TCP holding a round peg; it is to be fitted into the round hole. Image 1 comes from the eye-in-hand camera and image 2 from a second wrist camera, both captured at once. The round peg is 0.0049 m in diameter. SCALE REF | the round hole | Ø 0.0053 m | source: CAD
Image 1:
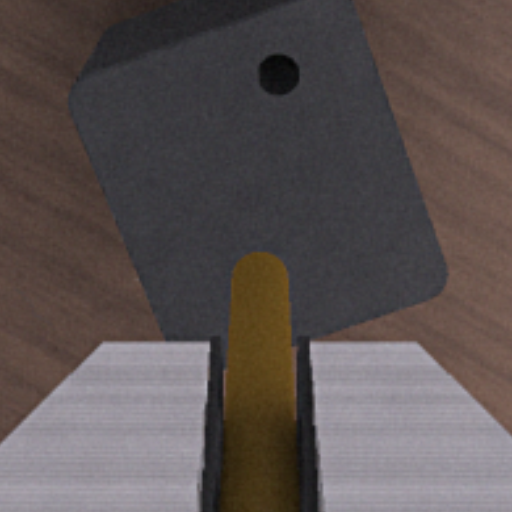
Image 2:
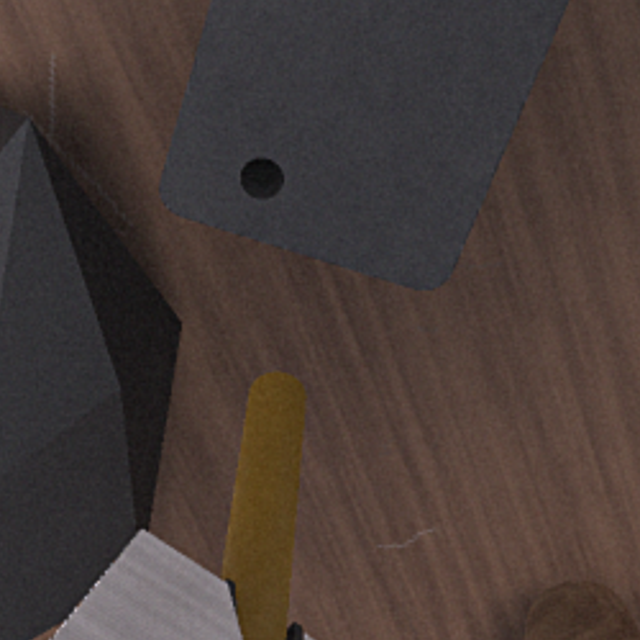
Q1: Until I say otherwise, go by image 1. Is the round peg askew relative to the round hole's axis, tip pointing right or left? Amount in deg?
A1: 0°

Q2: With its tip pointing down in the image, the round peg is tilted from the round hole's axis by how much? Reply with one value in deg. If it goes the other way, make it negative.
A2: 0

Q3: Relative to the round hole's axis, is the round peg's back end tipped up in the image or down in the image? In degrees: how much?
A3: 0°

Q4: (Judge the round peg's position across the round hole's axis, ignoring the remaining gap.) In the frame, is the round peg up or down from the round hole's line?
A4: It's down from the line in the frame.

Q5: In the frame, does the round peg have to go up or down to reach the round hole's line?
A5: It has to go up in the frame.

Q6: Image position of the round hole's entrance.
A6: (278, 74)

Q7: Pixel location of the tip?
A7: (259, 275)

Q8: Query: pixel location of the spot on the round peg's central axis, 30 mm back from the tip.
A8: (259, 434)

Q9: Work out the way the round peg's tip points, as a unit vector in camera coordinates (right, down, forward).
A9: [0.00, -0.27, 0.96]

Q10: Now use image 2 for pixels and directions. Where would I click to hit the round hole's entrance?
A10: (261, 178)

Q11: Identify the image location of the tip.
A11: (278, 392)

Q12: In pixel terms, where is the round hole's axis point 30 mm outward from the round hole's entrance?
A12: (240, 290)

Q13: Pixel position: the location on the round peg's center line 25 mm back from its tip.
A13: (255, 577)

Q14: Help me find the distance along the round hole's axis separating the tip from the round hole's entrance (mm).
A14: 55.3 mm

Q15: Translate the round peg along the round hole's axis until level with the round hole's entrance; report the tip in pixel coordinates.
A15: (307, 154)

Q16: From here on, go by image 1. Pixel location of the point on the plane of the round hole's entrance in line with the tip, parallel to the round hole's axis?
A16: (259, 120)
